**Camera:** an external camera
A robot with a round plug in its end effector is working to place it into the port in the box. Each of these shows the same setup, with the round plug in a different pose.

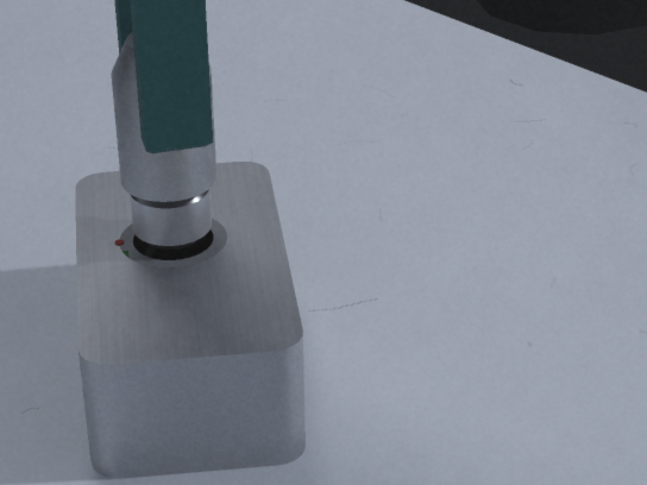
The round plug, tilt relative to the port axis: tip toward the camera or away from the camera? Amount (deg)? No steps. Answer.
0°
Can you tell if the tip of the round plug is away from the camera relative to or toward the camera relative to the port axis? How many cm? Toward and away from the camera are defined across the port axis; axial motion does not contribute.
0.00 cm
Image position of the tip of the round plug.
(173, 235)
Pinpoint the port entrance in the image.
(173, 239)
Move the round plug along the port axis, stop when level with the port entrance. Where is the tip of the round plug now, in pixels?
(173, 239)
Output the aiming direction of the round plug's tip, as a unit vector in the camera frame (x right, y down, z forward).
[0.05, 0.83, 0.56]

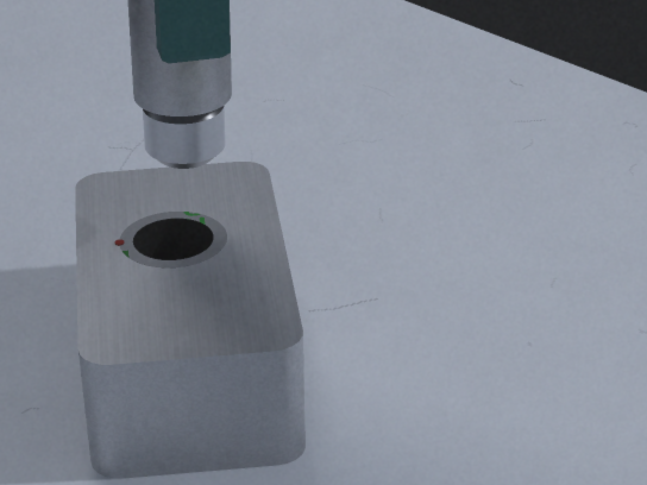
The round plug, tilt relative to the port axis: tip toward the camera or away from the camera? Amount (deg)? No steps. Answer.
0°
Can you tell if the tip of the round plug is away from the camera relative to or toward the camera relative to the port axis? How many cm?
away, 0.25 cm
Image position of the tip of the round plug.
(185, 155)
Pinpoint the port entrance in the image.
(173, 239)
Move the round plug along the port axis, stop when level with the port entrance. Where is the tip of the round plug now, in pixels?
(190, 231)
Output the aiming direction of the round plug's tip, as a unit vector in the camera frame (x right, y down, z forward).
[0.03, 0.83, 0.55]

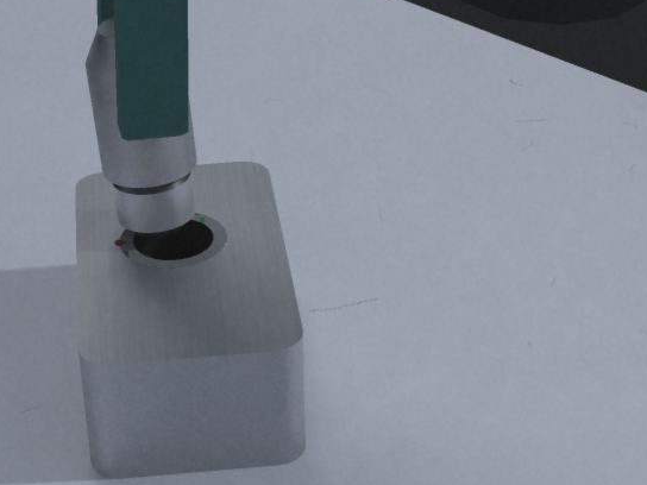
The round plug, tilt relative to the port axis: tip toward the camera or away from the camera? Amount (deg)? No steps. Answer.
toward, 2°
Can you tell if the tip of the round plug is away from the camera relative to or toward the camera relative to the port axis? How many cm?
away, 0.41 cm
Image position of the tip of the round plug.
(158, 223)
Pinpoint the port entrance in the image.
(173, 239)
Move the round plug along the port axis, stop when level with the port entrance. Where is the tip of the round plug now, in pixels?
(158, 230)
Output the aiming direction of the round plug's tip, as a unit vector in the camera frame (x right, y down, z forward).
[0.11, 0.84, 0.52]
